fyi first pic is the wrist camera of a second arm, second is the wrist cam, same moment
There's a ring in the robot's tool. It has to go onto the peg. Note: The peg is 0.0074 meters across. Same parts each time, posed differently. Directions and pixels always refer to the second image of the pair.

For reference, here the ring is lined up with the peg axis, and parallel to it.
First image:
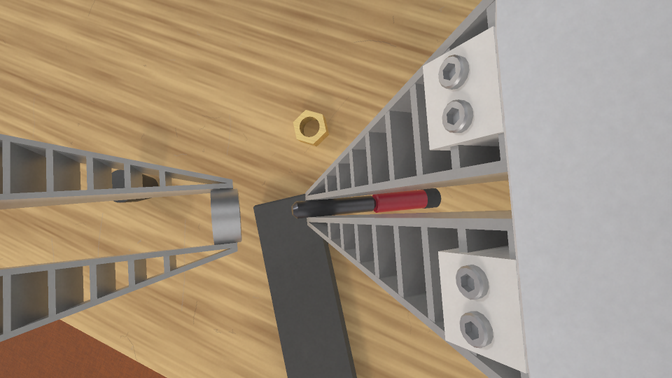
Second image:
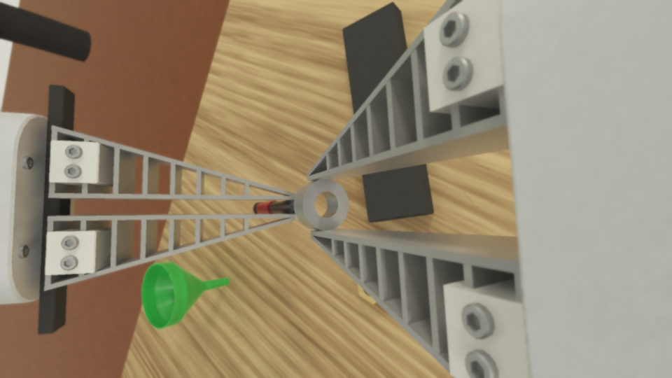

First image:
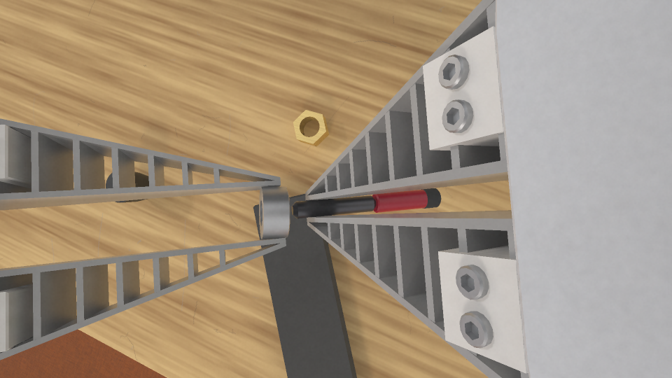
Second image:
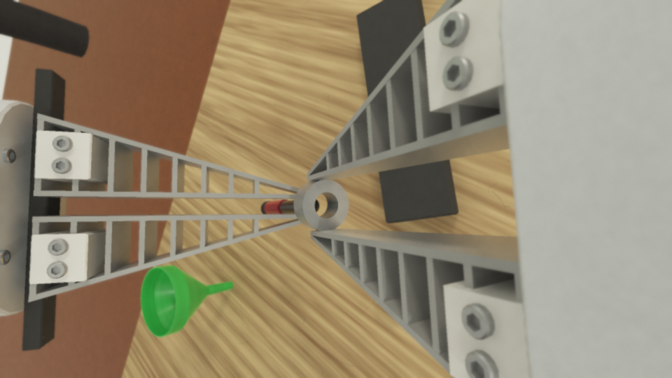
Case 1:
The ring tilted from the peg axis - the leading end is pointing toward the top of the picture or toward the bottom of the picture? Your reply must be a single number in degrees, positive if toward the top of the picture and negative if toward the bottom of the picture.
4

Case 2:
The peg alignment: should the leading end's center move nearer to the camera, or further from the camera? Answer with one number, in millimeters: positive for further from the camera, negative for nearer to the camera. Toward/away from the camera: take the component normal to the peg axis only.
0.0
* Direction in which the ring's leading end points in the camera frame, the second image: [-0.47, 0.01, 0.88]
